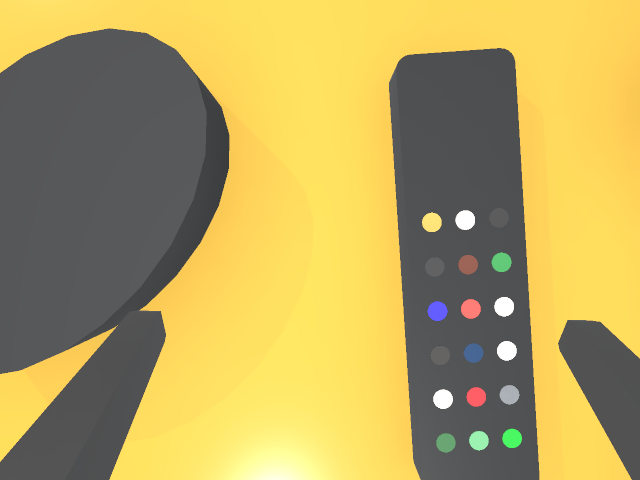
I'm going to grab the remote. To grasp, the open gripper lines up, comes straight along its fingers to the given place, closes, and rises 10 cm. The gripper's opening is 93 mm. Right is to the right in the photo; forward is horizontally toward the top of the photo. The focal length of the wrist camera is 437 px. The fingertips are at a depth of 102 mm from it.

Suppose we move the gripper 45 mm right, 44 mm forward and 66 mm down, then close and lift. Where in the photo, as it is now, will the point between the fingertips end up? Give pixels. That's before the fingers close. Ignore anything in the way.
(465, 174)

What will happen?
It's held firmly, and lifts cleanly.
